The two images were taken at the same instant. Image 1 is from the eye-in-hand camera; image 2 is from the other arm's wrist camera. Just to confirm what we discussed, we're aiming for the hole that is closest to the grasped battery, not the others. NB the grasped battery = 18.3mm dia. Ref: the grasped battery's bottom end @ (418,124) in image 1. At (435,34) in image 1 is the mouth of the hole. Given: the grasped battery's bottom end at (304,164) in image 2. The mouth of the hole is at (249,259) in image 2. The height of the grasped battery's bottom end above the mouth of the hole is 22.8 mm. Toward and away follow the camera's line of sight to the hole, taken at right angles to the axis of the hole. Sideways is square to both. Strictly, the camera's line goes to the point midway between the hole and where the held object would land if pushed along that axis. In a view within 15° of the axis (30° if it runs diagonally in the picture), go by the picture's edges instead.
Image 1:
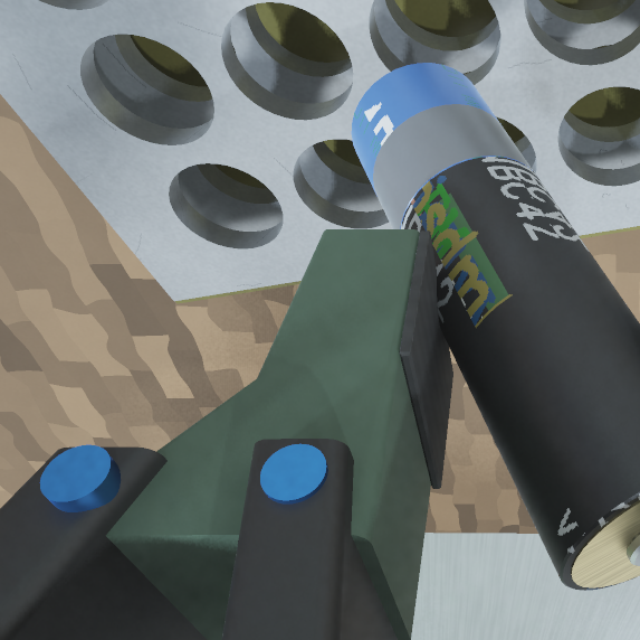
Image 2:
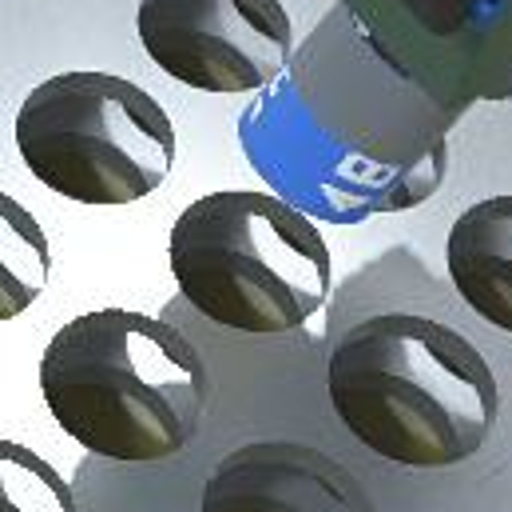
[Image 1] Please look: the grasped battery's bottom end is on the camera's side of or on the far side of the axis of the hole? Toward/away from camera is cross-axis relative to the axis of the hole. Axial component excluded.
Far side
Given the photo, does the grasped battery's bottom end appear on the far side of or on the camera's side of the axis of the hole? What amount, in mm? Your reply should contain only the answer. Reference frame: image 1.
Far side, 1.1 mm
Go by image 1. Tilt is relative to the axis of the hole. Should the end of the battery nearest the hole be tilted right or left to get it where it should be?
right
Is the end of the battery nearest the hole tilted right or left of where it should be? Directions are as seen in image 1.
left
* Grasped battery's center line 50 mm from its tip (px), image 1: (580,402)
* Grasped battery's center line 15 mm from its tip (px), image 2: (383,75)
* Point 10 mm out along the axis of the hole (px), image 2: (270,216)
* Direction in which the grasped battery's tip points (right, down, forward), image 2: [-0.41, 0.65, 0.64]
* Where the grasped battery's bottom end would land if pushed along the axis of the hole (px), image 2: (255,266)
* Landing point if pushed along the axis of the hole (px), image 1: (436,41)
